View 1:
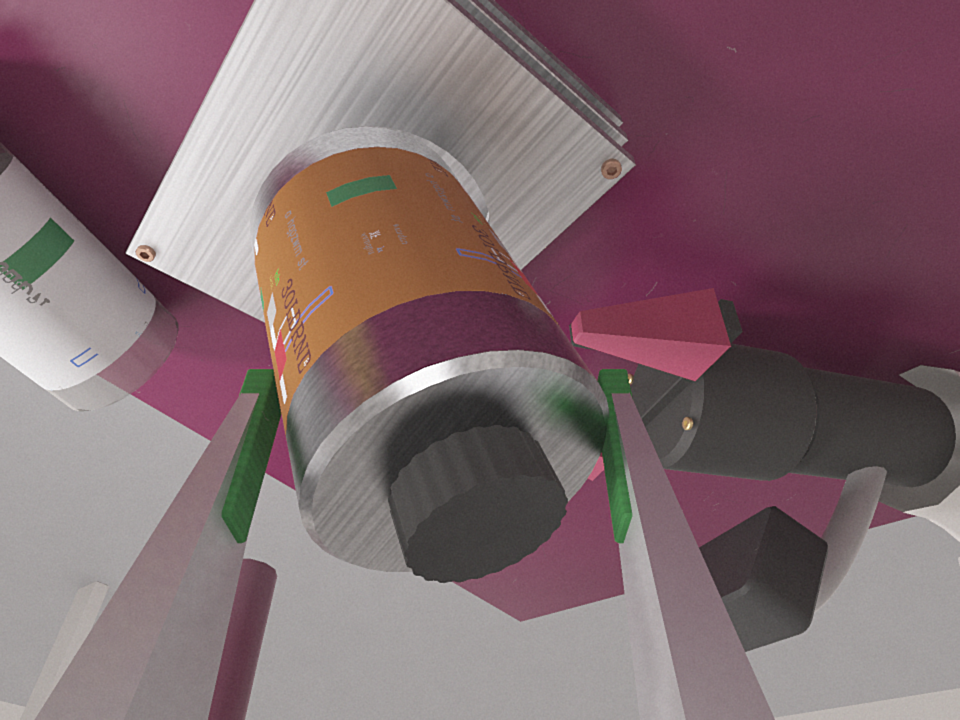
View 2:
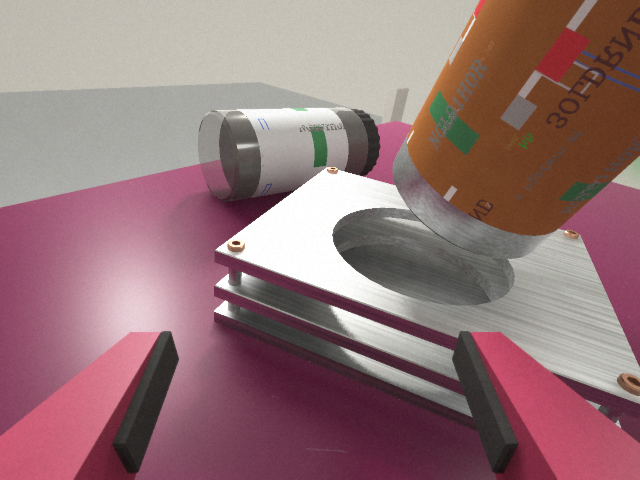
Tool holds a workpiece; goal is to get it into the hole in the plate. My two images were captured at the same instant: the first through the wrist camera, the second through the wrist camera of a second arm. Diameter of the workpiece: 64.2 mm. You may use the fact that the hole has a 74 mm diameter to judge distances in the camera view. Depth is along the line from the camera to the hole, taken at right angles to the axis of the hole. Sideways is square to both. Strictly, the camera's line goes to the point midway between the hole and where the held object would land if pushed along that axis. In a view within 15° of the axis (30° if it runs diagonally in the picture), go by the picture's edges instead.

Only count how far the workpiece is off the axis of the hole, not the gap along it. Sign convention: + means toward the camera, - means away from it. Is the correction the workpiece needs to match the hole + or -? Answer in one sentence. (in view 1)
The correction is -.

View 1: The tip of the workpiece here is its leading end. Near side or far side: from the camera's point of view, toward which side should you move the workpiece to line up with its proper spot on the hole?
Far side

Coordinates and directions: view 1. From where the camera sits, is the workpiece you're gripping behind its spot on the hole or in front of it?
In front

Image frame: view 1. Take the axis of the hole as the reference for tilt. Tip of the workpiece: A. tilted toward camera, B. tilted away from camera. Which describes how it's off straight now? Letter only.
B

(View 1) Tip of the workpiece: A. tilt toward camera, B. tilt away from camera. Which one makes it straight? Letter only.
A

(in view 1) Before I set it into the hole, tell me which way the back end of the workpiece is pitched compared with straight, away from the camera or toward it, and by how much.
Toward the camera by 9°

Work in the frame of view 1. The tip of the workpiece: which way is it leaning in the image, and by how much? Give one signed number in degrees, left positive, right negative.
18°

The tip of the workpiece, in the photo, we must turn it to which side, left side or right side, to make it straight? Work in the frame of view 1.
right

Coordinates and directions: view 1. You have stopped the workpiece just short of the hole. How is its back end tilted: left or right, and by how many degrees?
Right, 18°

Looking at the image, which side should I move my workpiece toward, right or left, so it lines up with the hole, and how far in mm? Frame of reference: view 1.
Right, 6.2 mm
